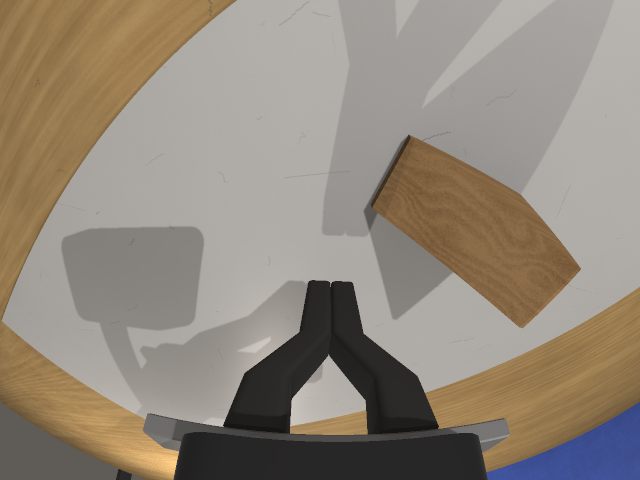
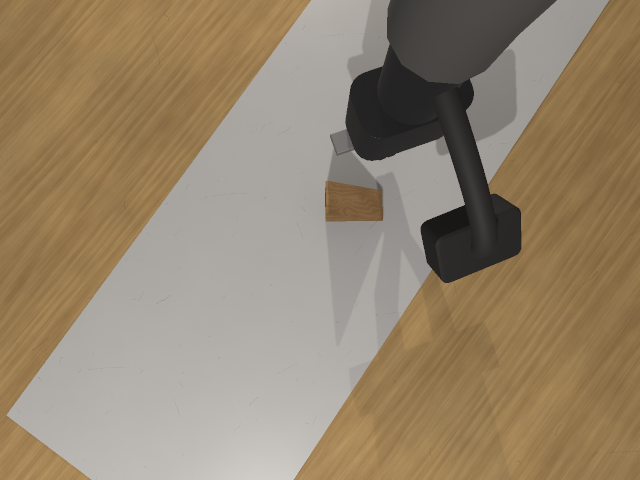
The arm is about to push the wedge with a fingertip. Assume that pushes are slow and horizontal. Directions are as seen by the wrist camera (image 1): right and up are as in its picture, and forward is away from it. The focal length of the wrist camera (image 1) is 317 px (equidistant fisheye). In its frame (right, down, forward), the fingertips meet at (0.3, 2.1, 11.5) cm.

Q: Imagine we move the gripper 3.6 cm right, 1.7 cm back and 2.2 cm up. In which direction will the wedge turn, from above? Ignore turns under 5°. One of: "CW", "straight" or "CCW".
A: CW

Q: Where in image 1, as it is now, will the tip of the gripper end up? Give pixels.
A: (442, 236)

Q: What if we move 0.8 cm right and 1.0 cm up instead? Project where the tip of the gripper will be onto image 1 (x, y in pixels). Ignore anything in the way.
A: (350, 268)
